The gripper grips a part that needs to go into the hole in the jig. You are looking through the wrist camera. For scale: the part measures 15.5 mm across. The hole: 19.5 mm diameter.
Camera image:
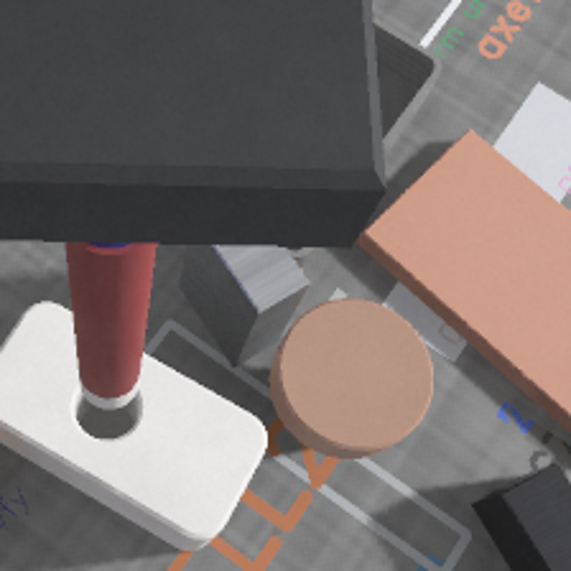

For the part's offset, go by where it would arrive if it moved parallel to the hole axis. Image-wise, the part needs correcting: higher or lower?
Higher
